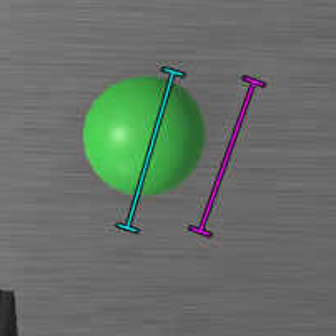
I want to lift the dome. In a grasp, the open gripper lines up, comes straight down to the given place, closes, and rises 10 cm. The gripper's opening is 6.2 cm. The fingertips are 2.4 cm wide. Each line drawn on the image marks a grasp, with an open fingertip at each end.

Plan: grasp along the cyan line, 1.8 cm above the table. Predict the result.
It slips out of the fingers as they lift.
